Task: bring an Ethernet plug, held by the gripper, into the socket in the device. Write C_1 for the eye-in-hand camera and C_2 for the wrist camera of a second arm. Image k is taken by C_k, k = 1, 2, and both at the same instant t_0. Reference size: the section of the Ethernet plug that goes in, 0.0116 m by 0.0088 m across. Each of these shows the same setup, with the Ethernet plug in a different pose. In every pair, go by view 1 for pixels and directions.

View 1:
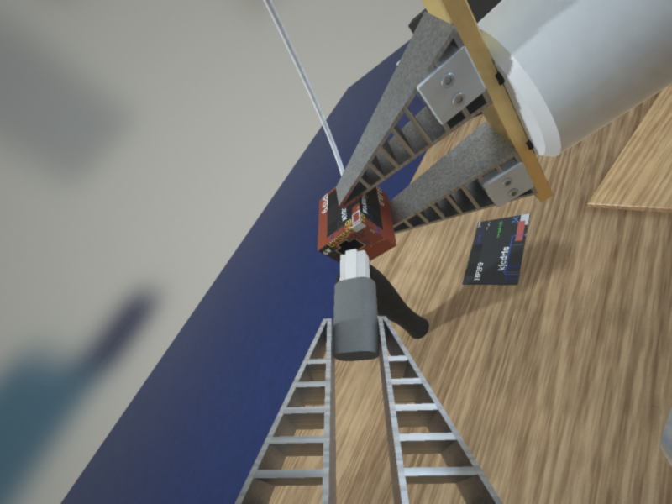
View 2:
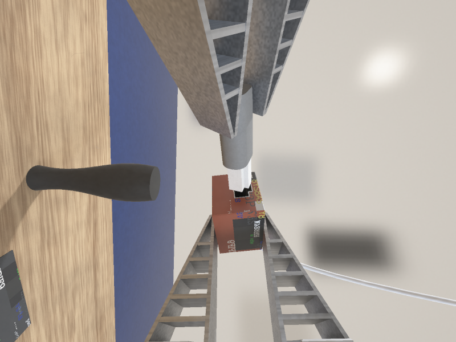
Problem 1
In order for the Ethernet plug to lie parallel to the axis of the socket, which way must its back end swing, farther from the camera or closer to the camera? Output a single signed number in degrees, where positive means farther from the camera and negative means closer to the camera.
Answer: -2
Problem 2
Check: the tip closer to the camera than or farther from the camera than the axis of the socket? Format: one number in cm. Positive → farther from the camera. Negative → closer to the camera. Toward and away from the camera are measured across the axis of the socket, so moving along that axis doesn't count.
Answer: -0.08
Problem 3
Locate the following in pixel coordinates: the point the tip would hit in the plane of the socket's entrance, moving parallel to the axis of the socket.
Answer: (354, 246)

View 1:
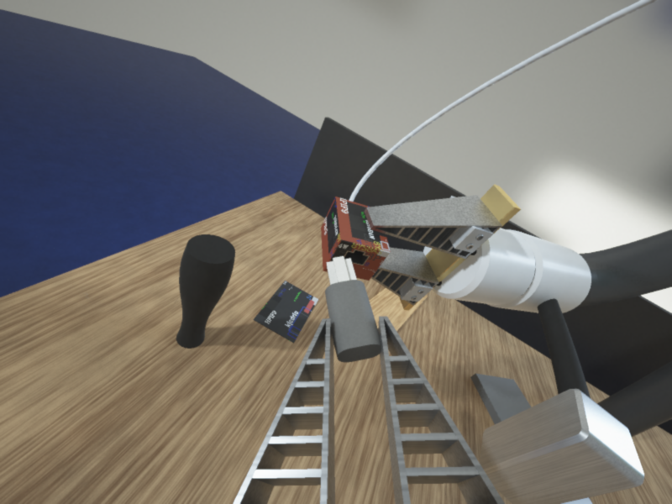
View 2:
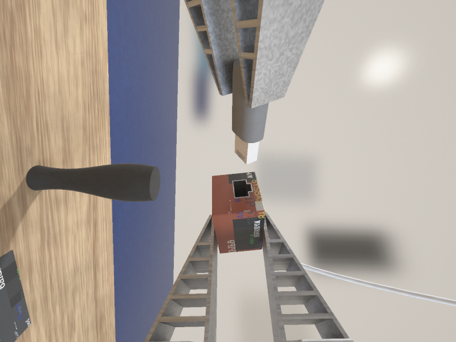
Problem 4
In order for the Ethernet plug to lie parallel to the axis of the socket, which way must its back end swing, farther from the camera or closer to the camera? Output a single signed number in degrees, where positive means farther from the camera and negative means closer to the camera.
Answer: 1
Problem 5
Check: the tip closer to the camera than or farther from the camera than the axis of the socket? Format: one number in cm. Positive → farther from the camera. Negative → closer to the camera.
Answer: -0.97
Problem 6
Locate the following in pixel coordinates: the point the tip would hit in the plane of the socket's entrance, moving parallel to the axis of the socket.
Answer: (337, 247)

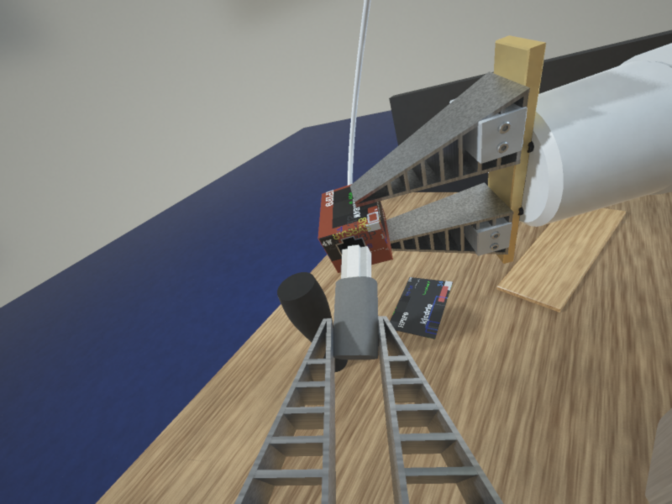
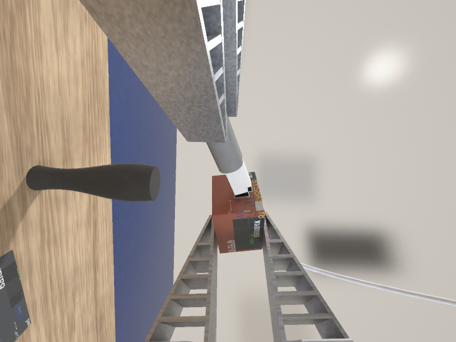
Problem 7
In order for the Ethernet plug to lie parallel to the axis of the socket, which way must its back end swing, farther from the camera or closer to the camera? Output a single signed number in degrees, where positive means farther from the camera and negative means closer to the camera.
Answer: -17
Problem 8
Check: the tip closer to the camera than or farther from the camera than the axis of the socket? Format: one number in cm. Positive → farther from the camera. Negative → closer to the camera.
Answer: -0.07
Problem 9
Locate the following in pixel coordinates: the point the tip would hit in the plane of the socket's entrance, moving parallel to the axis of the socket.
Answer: (356, 245)

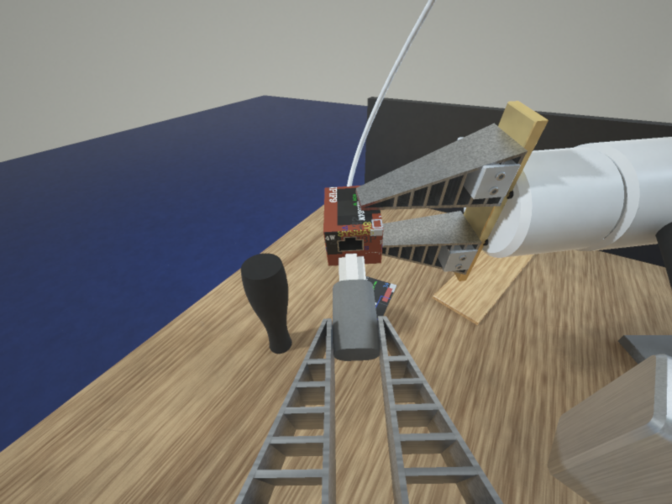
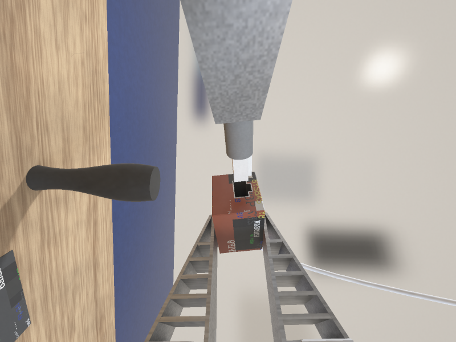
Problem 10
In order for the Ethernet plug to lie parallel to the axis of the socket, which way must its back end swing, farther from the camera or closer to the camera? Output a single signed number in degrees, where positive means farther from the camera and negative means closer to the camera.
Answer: 0
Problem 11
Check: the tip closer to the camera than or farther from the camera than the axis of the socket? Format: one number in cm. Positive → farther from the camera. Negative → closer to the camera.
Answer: 0.00
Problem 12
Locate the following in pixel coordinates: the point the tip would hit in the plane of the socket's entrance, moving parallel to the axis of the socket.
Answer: (350, 245)

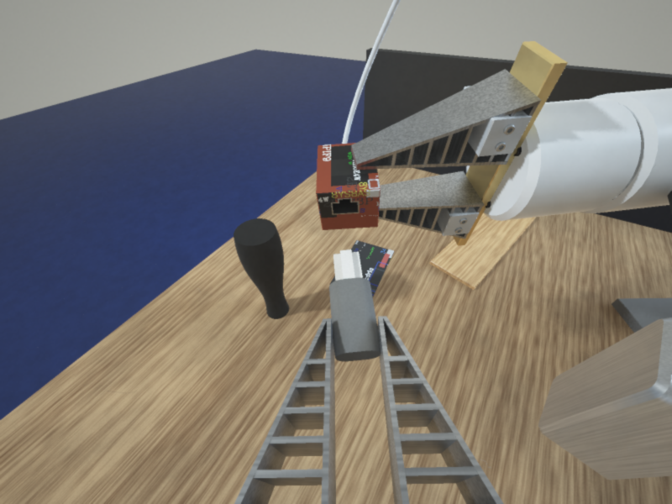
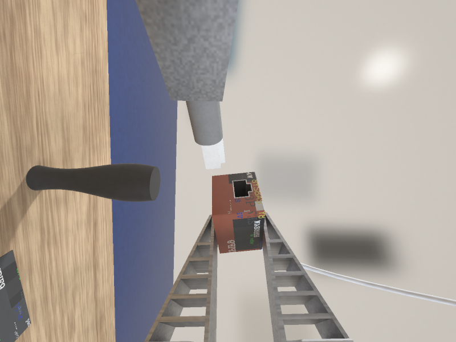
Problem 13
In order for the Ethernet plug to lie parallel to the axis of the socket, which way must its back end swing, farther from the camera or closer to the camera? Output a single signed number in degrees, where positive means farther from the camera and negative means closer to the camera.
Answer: 0
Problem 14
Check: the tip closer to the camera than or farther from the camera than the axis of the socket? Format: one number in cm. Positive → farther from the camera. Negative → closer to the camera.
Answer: 1.22
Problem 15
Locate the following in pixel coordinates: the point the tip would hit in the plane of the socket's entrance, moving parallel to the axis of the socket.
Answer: (344, 225)
